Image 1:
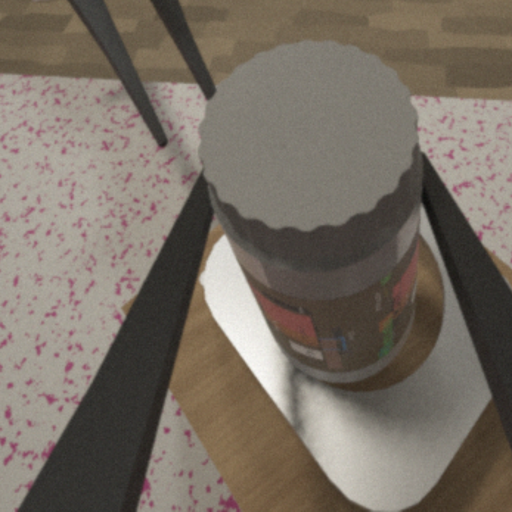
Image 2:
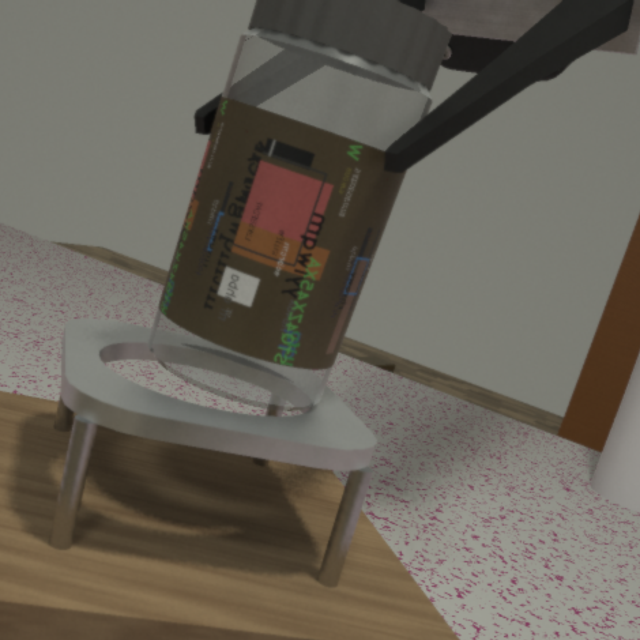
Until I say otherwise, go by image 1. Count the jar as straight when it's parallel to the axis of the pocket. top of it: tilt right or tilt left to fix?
right
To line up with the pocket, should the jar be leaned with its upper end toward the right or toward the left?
Its upper end should be leaned toward the right.
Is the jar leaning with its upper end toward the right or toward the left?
Its upper end is leaning toward the left.
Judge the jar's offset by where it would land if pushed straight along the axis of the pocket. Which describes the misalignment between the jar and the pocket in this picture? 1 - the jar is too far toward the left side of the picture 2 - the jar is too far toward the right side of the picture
1
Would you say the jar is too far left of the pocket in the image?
Yes
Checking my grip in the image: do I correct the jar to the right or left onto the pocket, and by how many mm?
Right, 5 mm
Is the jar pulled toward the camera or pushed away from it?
pulled
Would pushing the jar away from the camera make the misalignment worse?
No
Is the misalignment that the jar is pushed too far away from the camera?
No
